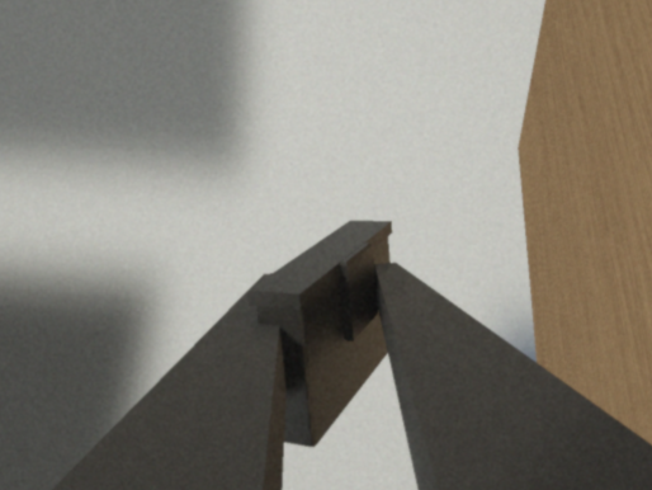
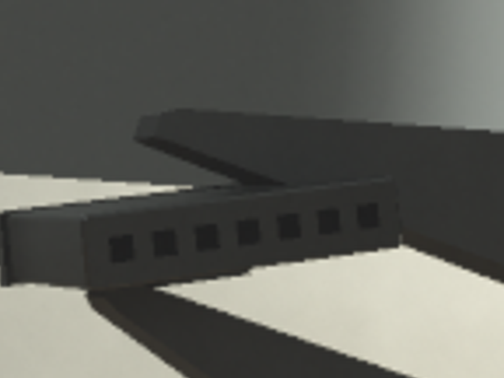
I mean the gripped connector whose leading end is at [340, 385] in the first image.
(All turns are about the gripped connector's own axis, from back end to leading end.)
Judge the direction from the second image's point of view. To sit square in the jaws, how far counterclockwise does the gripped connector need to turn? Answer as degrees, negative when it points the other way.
-25

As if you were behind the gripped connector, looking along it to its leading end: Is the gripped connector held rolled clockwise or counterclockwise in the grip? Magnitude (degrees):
25° clockwise

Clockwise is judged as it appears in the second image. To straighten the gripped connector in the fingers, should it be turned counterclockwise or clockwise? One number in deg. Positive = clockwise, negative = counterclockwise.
25

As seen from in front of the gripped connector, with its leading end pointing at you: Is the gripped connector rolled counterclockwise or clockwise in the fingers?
counterclockwise
